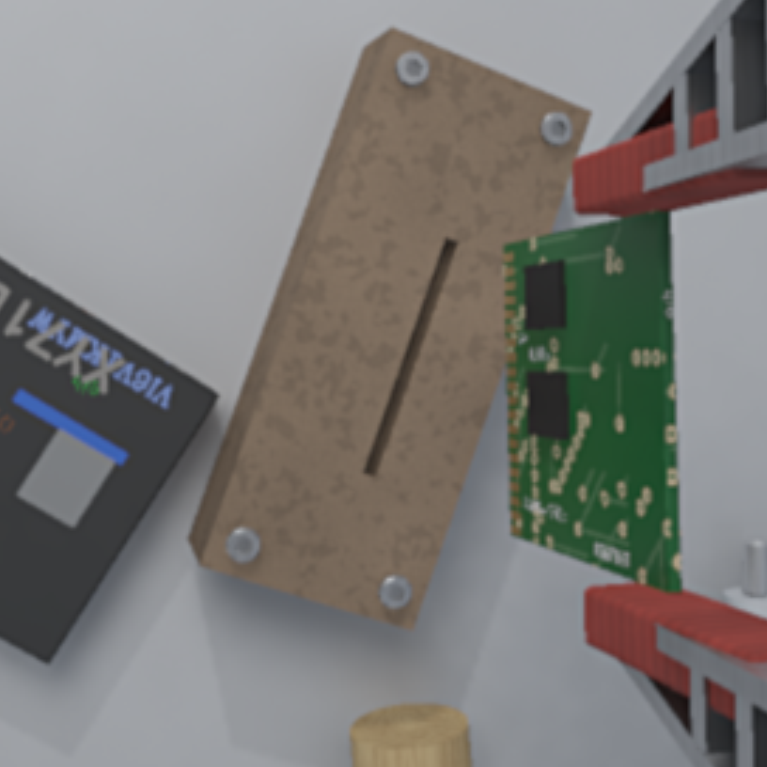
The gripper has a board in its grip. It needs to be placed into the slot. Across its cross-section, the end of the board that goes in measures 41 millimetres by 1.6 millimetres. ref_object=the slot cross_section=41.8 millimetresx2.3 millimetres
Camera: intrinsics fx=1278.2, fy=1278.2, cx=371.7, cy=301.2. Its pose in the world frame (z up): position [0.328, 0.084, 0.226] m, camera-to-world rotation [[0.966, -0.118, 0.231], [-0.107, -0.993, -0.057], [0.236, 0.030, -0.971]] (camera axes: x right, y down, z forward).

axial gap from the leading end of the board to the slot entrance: 35.0 mm

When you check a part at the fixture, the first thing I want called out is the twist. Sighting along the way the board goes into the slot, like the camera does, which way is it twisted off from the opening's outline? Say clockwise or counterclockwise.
counterclockwise

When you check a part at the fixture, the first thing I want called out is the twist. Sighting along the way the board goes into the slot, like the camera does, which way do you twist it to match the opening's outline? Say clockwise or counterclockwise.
clockwise
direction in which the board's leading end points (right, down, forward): [-0.27, 0.04, 0.96]

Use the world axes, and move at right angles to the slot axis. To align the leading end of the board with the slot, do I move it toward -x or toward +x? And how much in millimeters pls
-x, 4.8 mm

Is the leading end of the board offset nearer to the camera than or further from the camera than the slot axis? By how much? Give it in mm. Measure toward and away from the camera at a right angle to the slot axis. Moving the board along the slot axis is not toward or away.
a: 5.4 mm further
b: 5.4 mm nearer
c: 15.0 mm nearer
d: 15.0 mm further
a

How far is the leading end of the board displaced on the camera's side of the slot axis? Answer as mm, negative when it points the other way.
-5.4
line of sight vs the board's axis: 21.7°

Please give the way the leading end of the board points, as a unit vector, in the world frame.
[-0.04, -0.07, -1.00]
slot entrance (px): (411, 357)
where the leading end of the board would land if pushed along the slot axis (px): (440, 369)
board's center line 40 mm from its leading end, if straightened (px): (634, 423)
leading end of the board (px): (511, 389)

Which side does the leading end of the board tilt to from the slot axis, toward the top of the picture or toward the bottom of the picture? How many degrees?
down, 4.3°

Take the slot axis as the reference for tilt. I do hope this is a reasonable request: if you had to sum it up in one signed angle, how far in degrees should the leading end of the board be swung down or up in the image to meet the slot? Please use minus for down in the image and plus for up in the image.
+4.3°
